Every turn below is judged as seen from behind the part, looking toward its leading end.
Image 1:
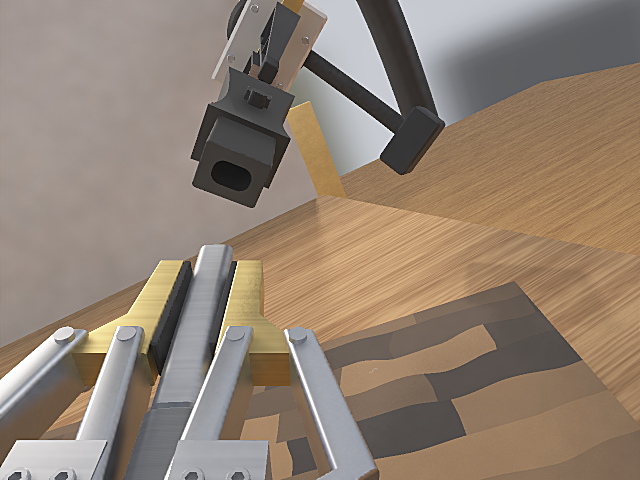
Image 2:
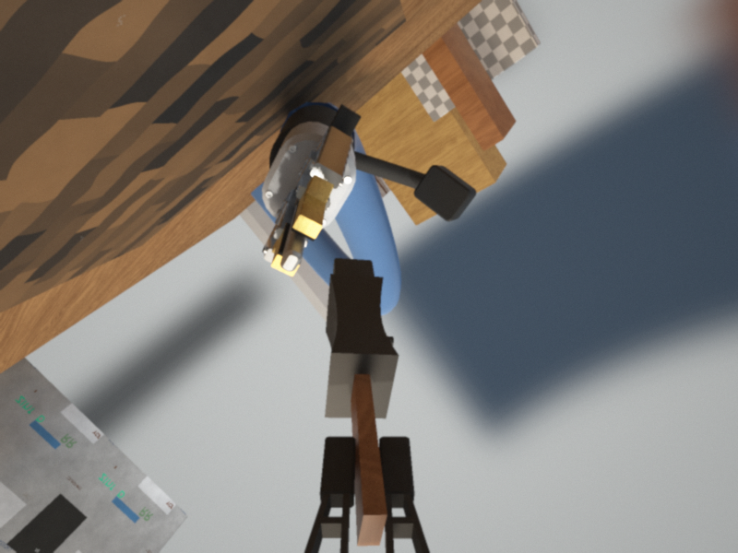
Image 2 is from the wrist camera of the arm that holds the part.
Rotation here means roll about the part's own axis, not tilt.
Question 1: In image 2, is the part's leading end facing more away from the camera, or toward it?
Away

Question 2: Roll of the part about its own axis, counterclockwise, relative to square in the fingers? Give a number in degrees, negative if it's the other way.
-6.4
